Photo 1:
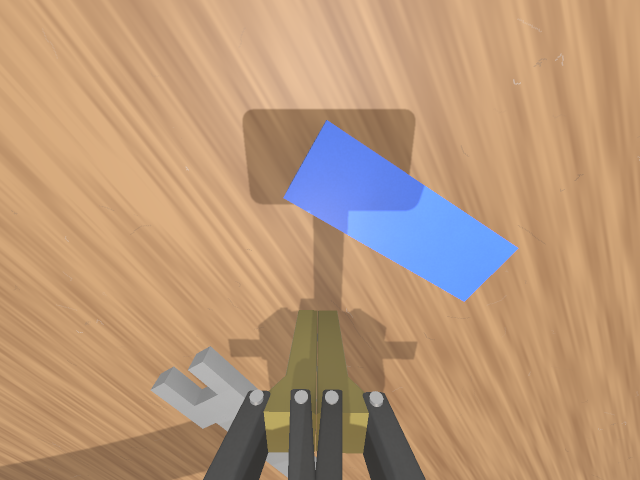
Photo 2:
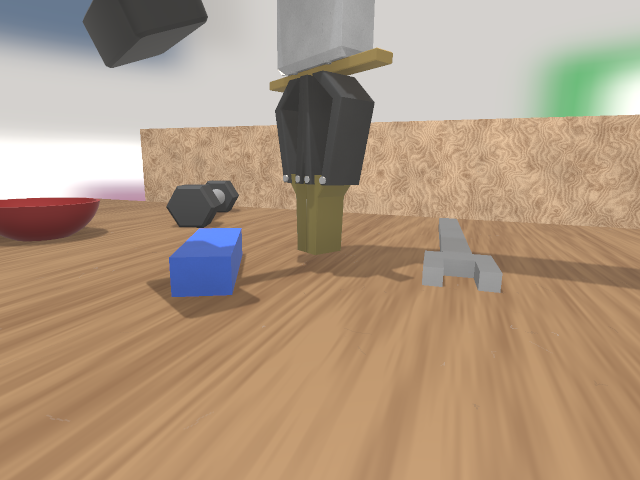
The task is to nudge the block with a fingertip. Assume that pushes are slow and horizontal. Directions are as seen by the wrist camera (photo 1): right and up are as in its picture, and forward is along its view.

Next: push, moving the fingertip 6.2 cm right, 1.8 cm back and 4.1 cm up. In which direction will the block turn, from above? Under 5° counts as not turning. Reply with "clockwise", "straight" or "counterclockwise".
counterclockwise

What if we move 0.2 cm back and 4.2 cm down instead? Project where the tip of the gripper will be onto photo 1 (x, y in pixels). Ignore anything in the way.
[317, 410]

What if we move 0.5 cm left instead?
[308, 327]

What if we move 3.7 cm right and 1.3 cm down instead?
[388, 352]

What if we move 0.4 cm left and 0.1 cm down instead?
[309, 330]
